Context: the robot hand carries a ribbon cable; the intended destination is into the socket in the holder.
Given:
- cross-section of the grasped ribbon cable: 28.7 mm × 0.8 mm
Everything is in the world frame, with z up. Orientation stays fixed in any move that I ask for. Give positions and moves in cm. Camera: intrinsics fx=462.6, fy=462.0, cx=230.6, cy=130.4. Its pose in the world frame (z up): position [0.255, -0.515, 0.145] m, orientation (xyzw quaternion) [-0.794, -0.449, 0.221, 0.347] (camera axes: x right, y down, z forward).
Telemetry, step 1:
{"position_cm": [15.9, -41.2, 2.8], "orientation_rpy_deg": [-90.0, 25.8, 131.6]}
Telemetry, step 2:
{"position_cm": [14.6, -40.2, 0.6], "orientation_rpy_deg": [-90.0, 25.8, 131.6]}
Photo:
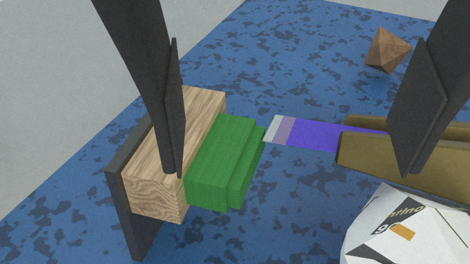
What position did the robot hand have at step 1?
[15.9, -41.2, 2.8]
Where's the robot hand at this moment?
[14.6, -40.2, 0.6]
